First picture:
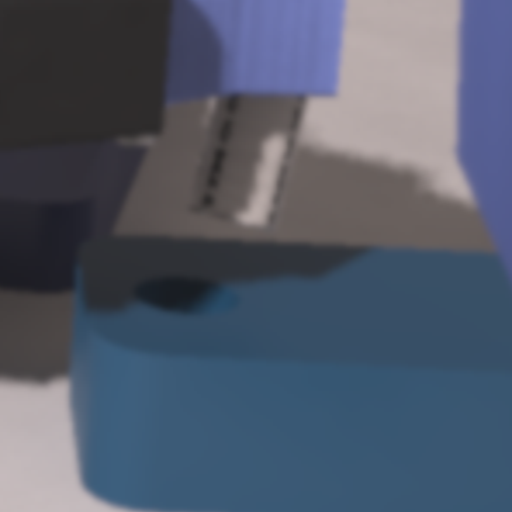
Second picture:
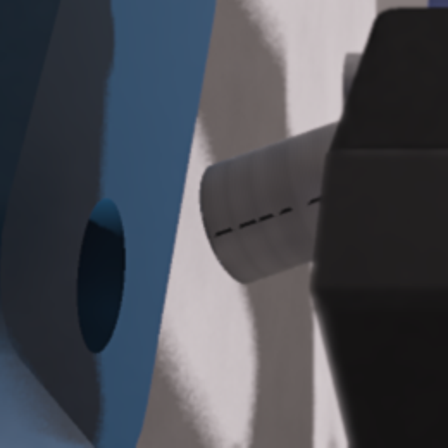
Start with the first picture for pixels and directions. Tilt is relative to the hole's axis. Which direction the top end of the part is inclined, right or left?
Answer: It is inclined to the right.

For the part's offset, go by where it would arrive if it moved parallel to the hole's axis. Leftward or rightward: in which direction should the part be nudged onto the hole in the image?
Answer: Leftward

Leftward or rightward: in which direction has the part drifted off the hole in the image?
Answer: Rightward

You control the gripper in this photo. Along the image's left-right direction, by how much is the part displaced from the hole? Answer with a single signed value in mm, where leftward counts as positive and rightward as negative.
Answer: -4.4 mm

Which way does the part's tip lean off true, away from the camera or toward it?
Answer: Toward
